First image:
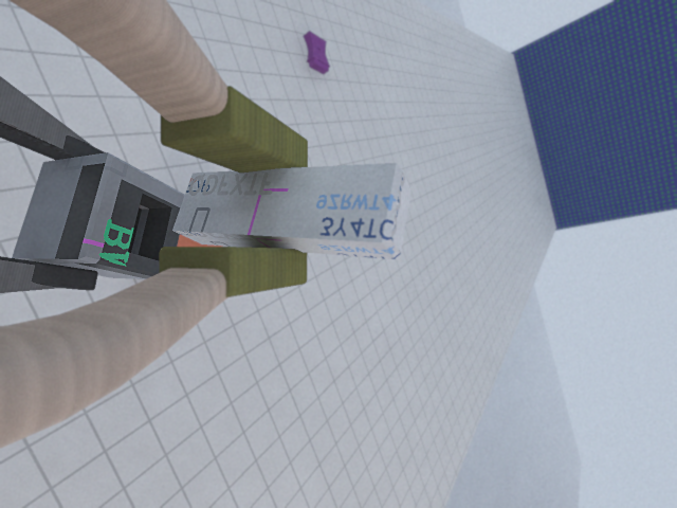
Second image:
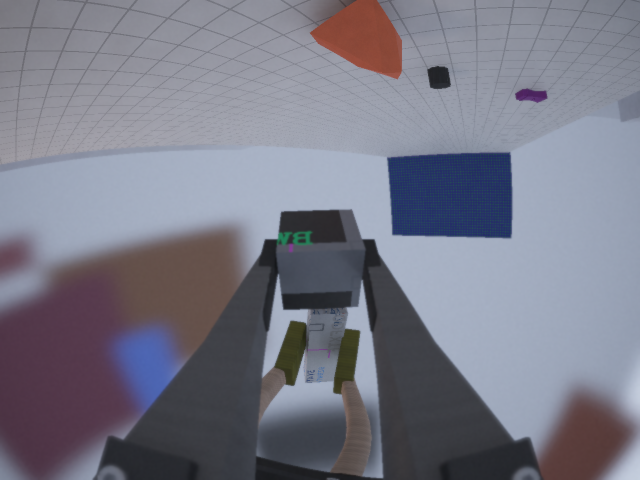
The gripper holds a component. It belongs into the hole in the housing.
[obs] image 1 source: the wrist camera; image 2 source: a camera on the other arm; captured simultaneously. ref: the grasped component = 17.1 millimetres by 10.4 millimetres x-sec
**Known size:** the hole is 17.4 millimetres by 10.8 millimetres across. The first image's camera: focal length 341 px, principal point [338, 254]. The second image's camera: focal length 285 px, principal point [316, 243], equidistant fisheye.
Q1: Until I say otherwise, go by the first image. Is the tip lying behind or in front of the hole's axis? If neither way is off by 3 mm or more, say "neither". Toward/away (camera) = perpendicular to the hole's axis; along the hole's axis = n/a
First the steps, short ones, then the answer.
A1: The first image: tip at [194, 209], hole at [151, 228]
The second image: tip at [328, 304], hole at [316, 281]
Let g be the gap along the axis, d the offset away from the first image's camera, and s the offset downward in the first image
s ≈ -4.9 mm
In the first image it looks 11.0 mm out along the axis: 0.65 g + 0.76 d + 0.03 s = 11.0
In the second image it looks 10.5 mm out along the axis: 0.74 g - 0.63 d - 0.22 s = 10.5
Solving: g = 14.6 mm, d = 2.2 mm
Answer: neither

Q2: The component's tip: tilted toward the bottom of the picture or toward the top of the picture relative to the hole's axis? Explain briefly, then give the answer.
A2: Tip at [194, 209]
50 mm back along its center line: [356, 212]
If it were straight, that would be at [363, 200]
The difference has a component of 11.5 px toward the bottom of the picture
At about 4.5 px/mm, that's 11.5 / 4.5 = 2.6 mm
Its tail end leans asin(2.6 / 50) = 3° that way, so its tip points toward the top of the picture
Answer: up

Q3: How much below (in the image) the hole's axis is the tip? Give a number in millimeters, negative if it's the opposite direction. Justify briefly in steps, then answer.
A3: Tip at [194, 209], hole at [151, 228]
Gap along the axis ≈ 14.6 mm
Pushed straight in, it lands at [156, 211]
Its miss has a component of 16.7 px toward the top of the picture
Scale that way ≈ 3.41 px/mm
Offset = 16.7 / 3.41 = 4.9 mm
Answer: -4.9

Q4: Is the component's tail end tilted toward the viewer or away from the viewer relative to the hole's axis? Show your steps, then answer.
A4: If it were straight, the component would be seen about 46° from end-on
It's seen about 41° from end-on
Its tail end leans 46 - 41 = 5° toward the viewer, so its tip points away from the viewer
Answer: toward

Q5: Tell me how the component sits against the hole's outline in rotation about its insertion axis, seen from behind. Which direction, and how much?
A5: Clockwise, 4 degrees

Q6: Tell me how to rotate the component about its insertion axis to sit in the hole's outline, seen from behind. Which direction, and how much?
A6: Counterclockwise, 4 degrees

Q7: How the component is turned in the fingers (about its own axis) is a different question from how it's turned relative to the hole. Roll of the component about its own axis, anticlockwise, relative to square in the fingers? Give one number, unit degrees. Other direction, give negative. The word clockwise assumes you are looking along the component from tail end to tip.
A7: -19
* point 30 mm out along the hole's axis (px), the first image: [235, 225]
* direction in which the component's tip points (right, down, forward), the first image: [-0.89, -0.07, 0.44]
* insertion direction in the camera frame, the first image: [-0.93, -0.01, 0.36]
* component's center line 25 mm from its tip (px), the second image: [323, 339]
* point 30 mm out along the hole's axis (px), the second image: [316, 326]
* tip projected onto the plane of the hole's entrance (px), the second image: [329, 280]
